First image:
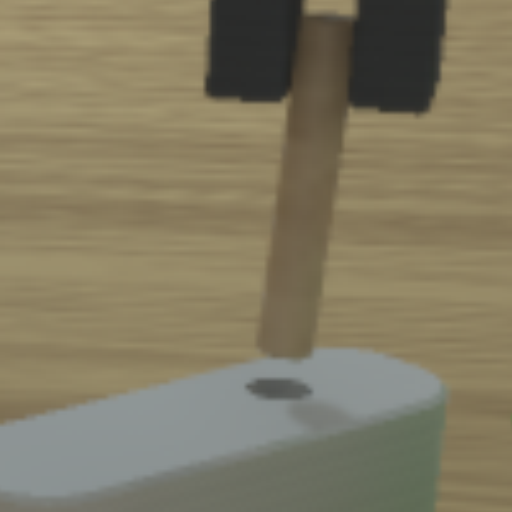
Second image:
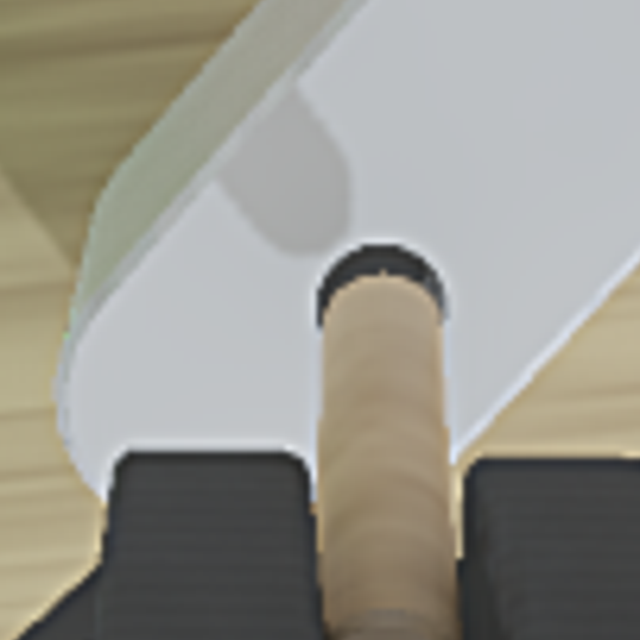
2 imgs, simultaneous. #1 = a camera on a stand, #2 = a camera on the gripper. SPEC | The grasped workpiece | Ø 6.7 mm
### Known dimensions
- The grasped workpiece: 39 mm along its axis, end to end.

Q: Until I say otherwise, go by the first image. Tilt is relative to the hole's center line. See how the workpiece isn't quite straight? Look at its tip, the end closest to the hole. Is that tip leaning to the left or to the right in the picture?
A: Left
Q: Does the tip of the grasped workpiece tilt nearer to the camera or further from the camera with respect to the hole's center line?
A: nearer
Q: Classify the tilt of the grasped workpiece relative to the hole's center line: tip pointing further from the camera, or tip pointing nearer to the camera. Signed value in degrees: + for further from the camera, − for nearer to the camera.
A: -8
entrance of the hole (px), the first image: [279, 389]
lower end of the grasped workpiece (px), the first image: [283, 354]
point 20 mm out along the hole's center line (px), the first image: [292, 222]
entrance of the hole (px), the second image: [381, 307]
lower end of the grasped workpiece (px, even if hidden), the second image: [381, 325]
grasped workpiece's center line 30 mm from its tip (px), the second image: [385, 584]
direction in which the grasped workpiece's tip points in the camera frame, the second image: [0.03, -0.48, 0.88]
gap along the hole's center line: 0.43 cm
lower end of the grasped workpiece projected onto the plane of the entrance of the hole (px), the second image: [377, 306]
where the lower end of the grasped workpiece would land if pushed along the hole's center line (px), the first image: [280, 389]
